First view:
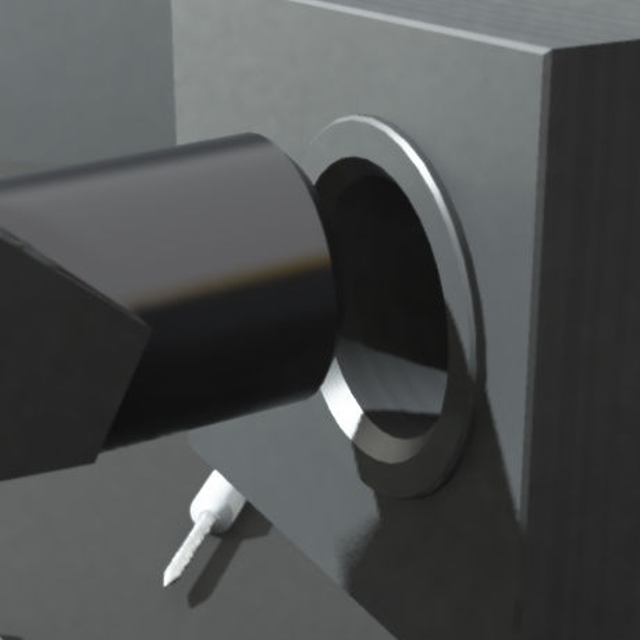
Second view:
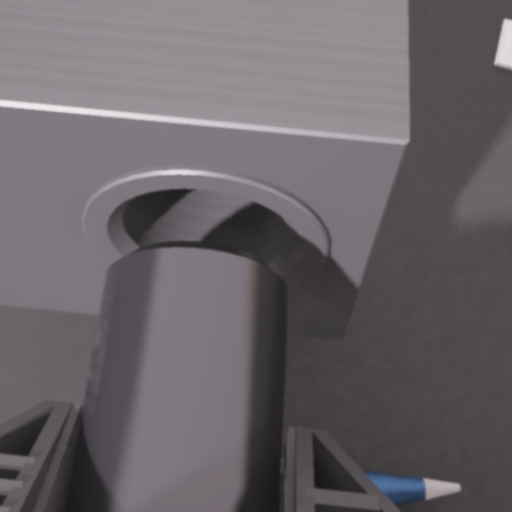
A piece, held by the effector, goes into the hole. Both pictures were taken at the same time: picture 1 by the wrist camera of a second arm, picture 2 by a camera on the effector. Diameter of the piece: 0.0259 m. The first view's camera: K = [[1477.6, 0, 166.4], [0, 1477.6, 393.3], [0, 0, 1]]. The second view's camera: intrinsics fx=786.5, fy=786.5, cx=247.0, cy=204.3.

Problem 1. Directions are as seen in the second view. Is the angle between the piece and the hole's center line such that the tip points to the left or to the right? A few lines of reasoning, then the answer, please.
Tip at (198, 275)
20 mm back along its center line: (183, 416)
If it were straight, that would be at (177, 414)
The difference has a component of 5.9 px to the right
At about 7.76 px/mm, that's 5.9 / 7.76 = 0.8 mm
Its rear end leans asin(0.8 / 20) = 2° that way, so its tip points to the left
Final answer: Left

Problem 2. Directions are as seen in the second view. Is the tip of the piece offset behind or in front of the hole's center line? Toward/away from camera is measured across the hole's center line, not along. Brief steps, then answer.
The second view: tip at (198, 275), hole at (205, 243)
The first view: tip at (286, 264), hole at (365, 311)
Let g be the gap along the axis, d the offset away from the second view's camera, and s the offset to the right in the second view
s ≈ -0.2 mm
In the second view it looks 4.7 mm out along the axis: 0.88 g + 0.48 d = 4.7
In the first view it looks -5.6 mm across the axis (down is positive): 0.9 d + 0.44 s = -5.6
Solving: g = 8.7 mm, d = -6.1 mm
Final answer: In front

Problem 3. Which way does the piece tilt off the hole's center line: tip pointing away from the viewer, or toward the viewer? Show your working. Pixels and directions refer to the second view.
If it were straight, the piece would be seen about 63° from end-on
It's seen about 66° from end-on
Its rear end leans 66 - 63 = 3° away from the viewer, so its tip points toward the viewer
Final answer: Toward

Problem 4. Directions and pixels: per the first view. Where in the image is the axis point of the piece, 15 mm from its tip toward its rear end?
(141, 297)

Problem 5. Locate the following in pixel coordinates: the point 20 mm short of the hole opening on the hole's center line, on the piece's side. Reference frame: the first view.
(178, 344)

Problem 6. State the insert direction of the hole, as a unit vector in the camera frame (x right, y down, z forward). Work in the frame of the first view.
[0.93, -0.17, 0.33]

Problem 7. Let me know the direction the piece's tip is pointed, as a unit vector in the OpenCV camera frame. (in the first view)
[0.91, -0.23, 0.34]

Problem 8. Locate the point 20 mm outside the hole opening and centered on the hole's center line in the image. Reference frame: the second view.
(186, 366)

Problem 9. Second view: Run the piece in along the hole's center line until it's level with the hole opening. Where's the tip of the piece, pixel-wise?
(206, 223)

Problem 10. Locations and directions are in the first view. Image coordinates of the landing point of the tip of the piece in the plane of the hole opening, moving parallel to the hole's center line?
(368, 252)
